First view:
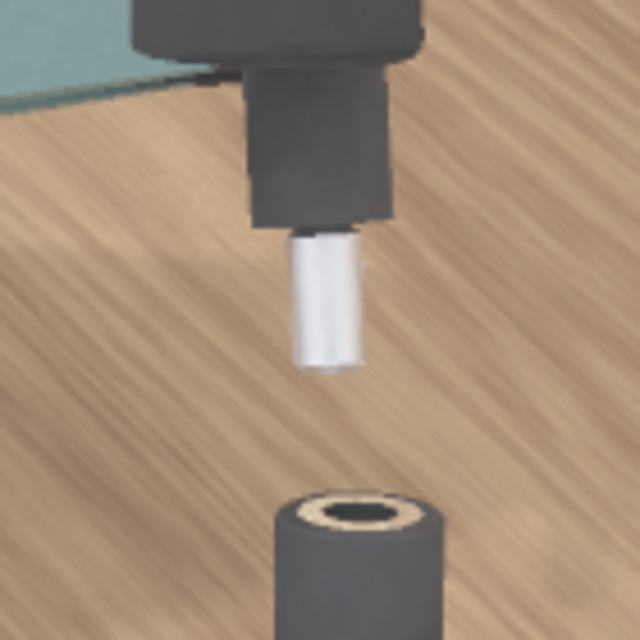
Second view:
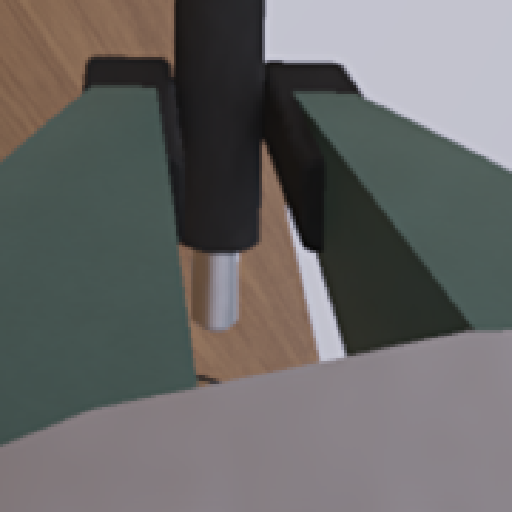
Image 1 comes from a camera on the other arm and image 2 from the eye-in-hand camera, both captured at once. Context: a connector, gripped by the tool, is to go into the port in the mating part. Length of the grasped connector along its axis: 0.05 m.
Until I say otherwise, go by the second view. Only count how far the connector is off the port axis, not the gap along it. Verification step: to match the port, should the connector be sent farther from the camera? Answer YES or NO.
YES

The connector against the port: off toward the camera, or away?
toward the camera

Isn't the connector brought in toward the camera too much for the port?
Yes

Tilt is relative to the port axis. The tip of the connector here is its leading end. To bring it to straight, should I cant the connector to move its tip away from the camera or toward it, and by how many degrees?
Tip toward the camera, 3.7°

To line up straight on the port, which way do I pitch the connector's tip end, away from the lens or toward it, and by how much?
Toward the lens, 3.7°

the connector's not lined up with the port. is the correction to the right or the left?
to the left

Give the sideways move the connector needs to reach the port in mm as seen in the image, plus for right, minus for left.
-0.7 mm

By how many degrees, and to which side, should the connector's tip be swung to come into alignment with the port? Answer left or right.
4.8 degrees, left

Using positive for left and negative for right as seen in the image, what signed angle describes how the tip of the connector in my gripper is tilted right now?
-4.8°
